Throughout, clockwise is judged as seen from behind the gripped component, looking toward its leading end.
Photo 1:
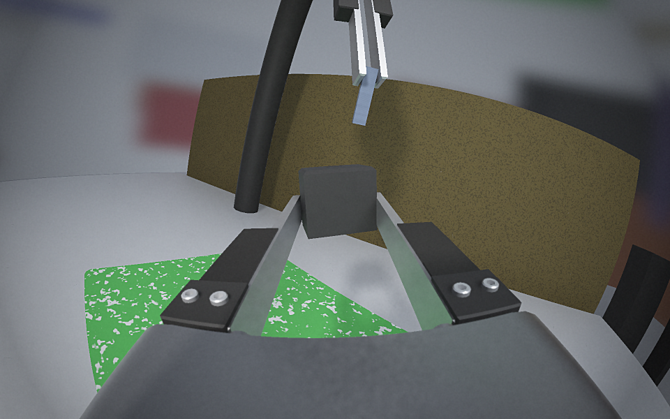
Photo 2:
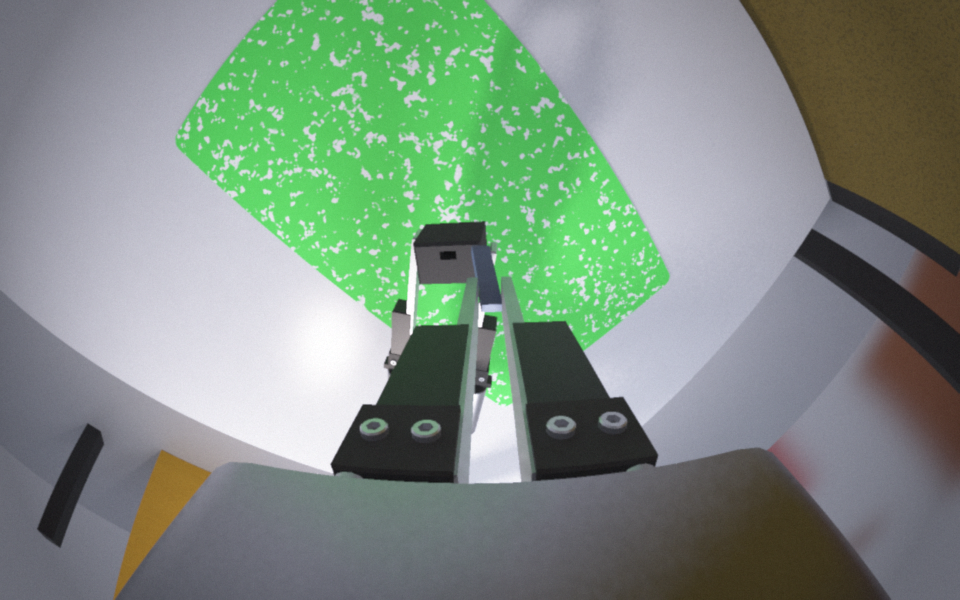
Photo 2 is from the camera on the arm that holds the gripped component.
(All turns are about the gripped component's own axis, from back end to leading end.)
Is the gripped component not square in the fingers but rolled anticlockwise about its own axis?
No
